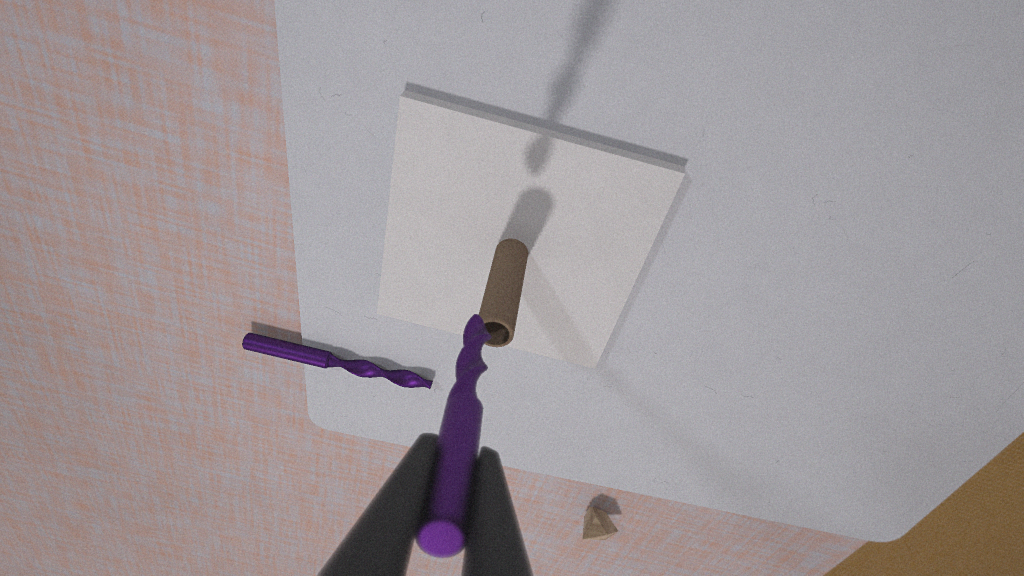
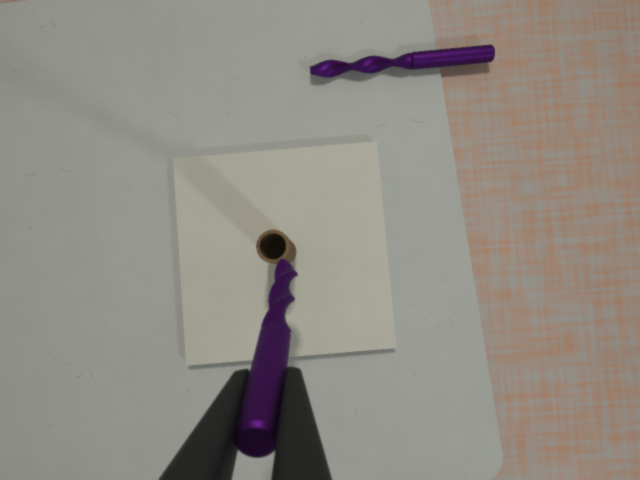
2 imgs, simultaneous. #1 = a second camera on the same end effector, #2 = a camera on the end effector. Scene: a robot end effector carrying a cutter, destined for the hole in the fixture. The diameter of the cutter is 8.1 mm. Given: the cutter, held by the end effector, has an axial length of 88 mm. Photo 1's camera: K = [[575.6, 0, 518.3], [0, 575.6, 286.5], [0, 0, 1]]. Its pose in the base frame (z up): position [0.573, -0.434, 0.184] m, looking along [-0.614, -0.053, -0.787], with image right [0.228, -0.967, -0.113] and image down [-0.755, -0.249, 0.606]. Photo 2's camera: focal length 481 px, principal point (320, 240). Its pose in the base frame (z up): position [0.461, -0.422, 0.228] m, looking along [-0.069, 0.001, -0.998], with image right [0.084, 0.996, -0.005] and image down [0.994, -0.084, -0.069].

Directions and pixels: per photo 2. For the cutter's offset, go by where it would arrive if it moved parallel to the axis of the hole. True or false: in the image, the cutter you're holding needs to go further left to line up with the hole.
True
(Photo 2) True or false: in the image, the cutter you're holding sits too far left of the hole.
False
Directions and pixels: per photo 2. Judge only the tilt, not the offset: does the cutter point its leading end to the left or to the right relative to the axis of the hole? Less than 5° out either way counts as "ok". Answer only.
ok
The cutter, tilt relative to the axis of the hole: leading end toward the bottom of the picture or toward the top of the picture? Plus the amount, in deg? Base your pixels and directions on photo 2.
Up, 21°
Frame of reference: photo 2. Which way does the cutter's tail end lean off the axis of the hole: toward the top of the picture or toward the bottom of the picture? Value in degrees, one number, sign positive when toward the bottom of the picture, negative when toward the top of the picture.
21
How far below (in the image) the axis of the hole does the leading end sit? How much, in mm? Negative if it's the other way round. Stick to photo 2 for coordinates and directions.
8.0
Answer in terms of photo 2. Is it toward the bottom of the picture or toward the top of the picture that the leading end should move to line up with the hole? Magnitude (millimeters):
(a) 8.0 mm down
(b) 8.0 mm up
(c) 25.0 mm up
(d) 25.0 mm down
b
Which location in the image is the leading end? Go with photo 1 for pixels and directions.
(479, 326)
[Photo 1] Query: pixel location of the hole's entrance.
(494, 333)
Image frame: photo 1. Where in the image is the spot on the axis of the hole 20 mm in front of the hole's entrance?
(483, 380)
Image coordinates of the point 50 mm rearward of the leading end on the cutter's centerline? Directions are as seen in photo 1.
(463, 411)
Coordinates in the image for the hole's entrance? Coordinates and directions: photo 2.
(272, 246)
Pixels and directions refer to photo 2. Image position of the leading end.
(287, 267)
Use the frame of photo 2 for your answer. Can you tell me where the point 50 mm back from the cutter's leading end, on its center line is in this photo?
(274, 337)
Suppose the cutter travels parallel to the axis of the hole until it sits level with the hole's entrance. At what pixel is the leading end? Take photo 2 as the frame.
(288, 268)
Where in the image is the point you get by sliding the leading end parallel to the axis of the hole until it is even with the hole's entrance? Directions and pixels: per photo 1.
(483, 309)
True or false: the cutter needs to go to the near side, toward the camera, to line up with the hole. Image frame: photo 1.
False
